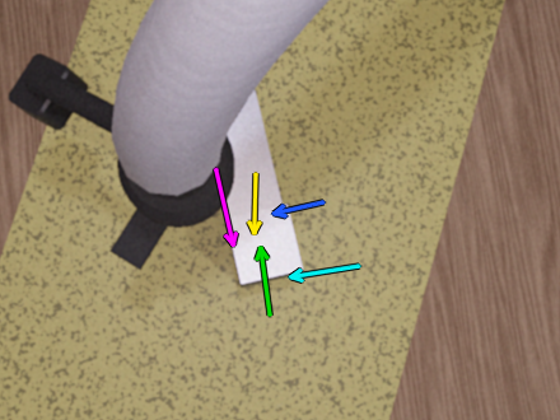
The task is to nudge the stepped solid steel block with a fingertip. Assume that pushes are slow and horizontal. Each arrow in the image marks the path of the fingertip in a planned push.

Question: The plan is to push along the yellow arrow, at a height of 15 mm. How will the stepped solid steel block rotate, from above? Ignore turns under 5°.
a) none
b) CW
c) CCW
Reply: a
